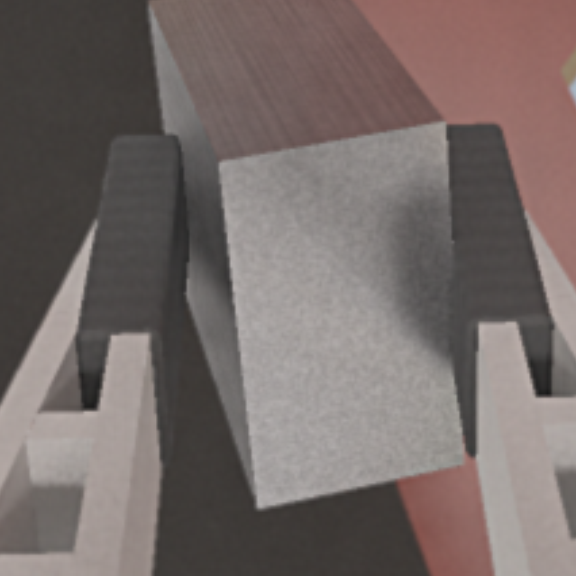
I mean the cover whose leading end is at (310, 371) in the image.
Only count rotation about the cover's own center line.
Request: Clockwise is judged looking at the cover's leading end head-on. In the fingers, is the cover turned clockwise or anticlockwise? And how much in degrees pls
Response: Clockwise, 13°

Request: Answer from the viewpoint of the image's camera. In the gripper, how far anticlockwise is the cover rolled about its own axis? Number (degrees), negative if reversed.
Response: 13

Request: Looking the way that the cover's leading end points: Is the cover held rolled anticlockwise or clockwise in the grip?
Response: Anticlockwise

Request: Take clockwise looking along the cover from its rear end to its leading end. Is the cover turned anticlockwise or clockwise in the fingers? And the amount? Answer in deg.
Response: Anticlockwise, 13°
